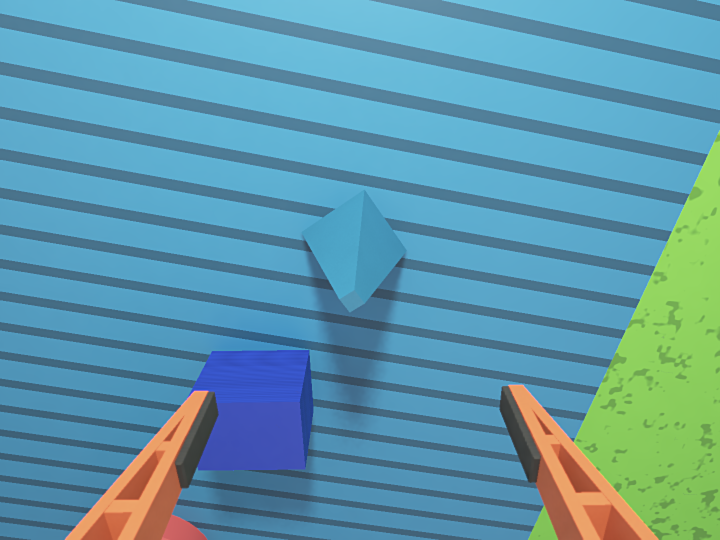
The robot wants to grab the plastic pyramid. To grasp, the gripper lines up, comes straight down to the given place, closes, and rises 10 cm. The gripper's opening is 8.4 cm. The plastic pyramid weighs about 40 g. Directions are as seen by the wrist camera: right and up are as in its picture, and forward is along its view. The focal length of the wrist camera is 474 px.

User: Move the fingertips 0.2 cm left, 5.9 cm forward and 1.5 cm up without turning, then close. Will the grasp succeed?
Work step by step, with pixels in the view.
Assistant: Open fingertips: [253, 327] and [452, 323]
Their height above the table: 5.9 cm
Way in: clear.
Between the pads: nothing. They close 0.5 cm to the side of it.
Answer: No.

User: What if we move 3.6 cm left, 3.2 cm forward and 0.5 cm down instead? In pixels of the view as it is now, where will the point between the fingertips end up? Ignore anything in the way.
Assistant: [259, 390]

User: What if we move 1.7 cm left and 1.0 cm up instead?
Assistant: [302, 367]

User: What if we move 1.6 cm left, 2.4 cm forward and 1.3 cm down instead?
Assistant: [312, 418]

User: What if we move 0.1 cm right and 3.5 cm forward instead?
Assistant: [361, 373]

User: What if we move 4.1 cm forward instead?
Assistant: [358, 370]

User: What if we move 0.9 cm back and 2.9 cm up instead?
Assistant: [357, 304]

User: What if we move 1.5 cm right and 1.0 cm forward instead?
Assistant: [405, 391]

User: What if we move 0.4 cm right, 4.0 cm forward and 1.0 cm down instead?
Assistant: [369, 397]
